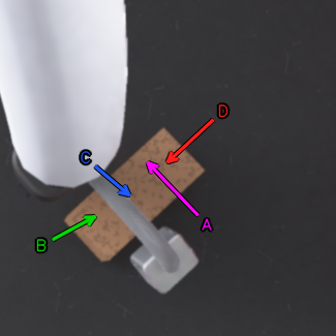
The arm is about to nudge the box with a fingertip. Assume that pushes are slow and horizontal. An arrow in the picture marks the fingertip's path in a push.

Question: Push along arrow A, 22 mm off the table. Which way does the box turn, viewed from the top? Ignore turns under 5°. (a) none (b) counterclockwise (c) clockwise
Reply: b
